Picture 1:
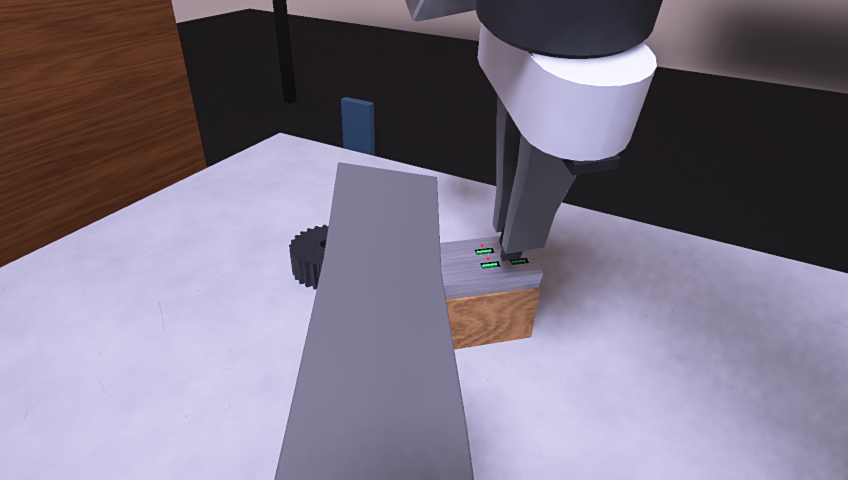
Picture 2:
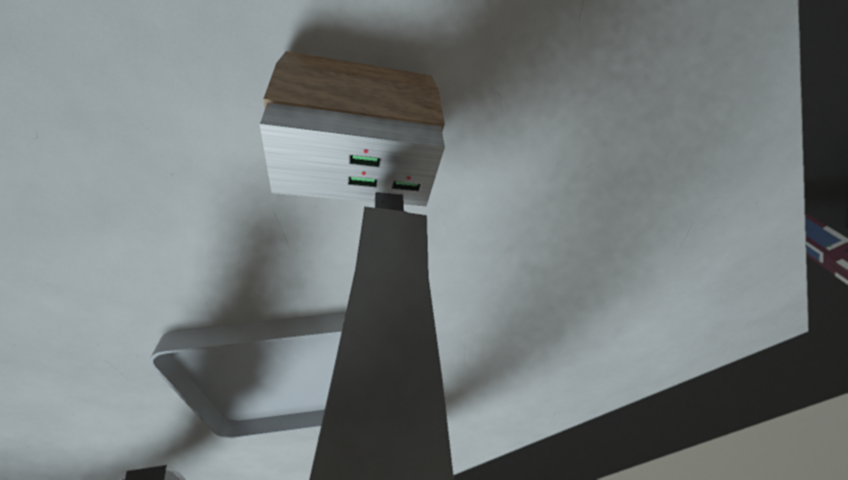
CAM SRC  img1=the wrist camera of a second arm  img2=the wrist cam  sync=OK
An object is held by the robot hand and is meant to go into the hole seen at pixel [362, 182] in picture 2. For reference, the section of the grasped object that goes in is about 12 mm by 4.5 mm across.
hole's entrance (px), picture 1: (490, 265)
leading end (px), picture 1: (510, 257)
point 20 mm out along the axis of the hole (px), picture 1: (496, 242)
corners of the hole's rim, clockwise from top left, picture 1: (479, 263), (498, 261), (500, 266), (482, 269)
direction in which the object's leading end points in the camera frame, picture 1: [-0.09, 0.69, 0.72]
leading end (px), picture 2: (388, 196)
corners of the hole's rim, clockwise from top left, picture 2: (348, 176), (377, 179), (376, 187), (348, 184)
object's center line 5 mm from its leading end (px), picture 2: (389, 204)
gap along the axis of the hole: 6.2 mm
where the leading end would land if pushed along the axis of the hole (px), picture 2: (388, 186)
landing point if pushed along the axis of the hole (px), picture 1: (508, 264)
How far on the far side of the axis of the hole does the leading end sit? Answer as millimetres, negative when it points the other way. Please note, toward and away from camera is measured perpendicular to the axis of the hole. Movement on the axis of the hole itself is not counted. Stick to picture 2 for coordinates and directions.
2.1
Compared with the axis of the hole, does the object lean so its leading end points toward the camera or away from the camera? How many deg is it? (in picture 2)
0 deg
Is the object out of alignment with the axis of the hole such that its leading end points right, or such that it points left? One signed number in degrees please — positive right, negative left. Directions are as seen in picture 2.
0
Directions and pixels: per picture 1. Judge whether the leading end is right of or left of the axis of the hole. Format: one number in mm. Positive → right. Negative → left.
10.3
